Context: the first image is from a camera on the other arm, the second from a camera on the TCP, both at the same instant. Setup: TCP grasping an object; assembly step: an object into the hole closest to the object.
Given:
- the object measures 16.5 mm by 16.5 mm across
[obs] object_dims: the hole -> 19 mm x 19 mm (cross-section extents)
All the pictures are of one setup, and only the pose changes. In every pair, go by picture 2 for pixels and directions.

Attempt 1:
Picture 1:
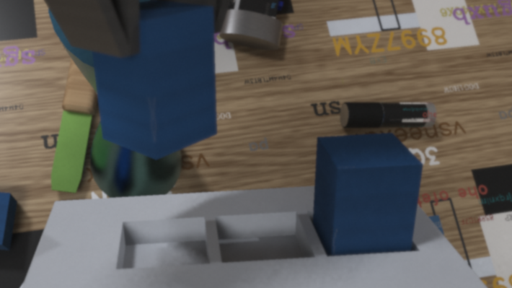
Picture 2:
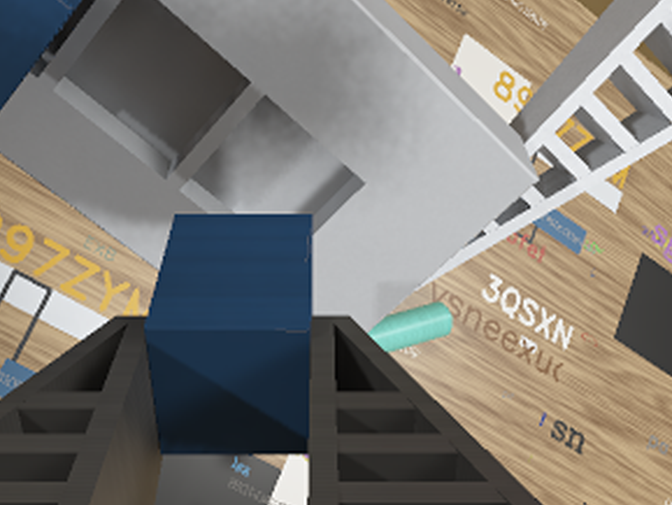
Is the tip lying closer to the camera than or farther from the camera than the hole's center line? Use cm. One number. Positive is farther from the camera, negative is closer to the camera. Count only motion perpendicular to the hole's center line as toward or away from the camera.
0.2
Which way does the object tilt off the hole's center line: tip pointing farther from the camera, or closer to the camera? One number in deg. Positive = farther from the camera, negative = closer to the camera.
0
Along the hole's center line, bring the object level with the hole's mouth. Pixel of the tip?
[256, 194]

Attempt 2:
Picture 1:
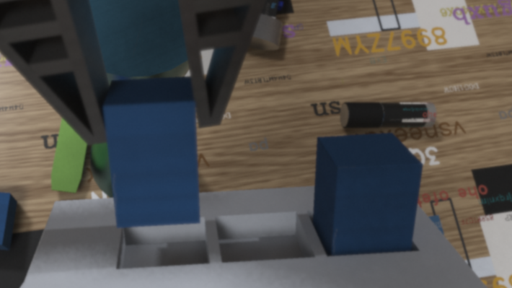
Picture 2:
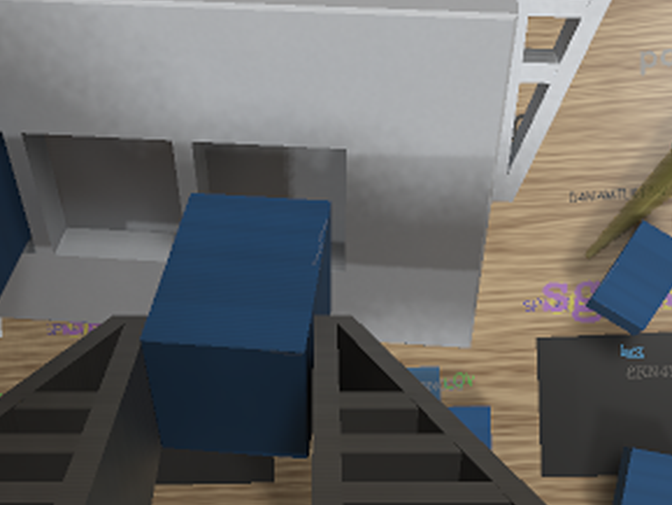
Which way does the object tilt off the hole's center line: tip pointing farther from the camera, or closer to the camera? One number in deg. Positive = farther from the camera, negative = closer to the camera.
0
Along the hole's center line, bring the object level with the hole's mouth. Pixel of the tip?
[274, 210]

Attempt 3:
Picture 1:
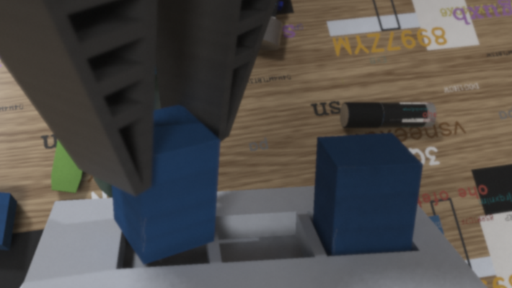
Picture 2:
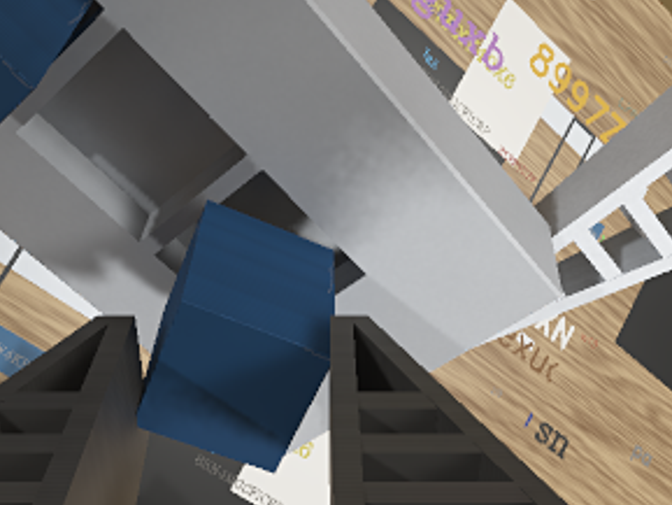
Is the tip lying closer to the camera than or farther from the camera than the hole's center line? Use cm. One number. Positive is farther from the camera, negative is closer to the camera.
0.2
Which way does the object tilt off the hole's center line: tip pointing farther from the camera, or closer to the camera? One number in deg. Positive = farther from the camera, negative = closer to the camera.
9
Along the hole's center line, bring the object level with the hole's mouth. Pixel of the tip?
[248, 273]

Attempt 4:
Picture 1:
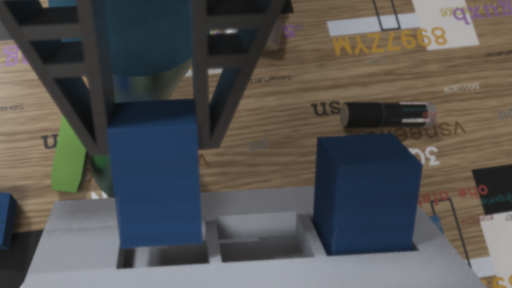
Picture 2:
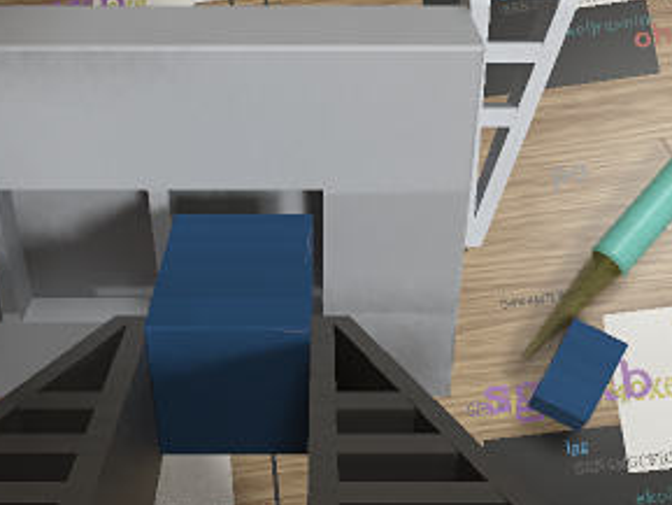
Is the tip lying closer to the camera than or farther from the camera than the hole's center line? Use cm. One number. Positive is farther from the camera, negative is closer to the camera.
0.0
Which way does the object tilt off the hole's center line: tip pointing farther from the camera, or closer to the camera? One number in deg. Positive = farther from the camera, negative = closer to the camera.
0
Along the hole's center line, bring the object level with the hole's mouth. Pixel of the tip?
[248, 259]

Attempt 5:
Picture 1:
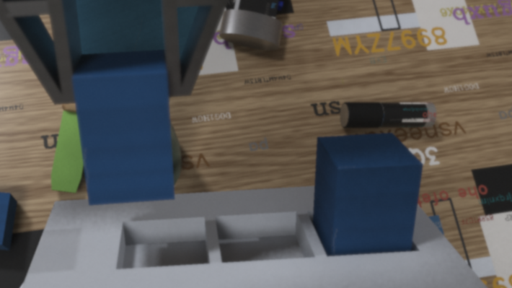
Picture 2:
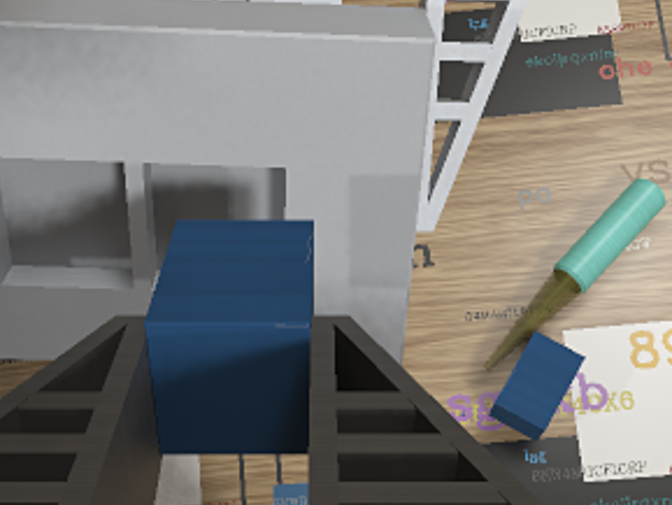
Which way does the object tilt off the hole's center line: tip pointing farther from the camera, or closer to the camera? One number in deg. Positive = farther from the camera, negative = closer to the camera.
0
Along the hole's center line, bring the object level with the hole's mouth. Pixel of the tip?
[254, 231]
